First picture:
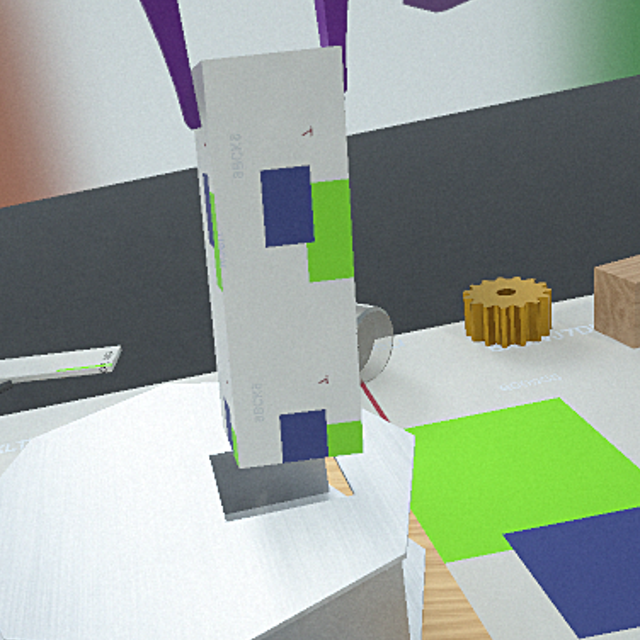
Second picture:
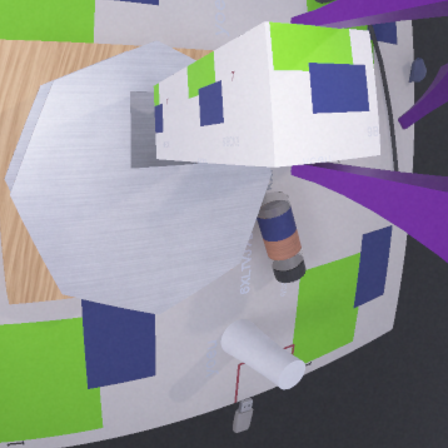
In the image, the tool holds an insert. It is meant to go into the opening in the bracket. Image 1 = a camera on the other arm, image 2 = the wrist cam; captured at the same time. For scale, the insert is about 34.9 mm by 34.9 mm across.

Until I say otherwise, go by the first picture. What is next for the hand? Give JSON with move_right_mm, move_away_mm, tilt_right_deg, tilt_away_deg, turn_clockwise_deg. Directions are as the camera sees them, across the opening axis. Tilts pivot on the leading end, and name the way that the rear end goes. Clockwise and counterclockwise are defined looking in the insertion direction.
{"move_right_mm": -5.1, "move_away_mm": 5.4, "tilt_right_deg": -4, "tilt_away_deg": -9, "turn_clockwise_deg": 0}
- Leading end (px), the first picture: (288, 438)
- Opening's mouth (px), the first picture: (277, 473)
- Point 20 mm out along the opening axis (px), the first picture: (267, 418)
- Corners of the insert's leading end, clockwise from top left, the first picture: (222, 426), (331, 412), (363, 452), (239, 468)
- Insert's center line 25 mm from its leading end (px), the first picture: (282, 358)
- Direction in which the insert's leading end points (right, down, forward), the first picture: [0.11, 0.97, 0.23]
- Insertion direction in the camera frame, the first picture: [0.19, 0.90, 0.38]
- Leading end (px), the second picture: (189, 121)
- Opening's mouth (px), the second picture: (165, 129)
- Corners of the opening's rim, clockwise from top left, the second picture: (130, 91), (198, 92), (198, 163), (130, 168)
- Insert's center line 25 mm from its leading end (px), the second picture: (208, 117)
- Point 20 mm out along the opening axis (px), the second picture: (183, 131)
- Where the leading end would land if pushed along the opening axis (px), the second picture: (176, 120)
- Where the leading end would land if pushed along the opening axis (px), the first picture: (295, 481)
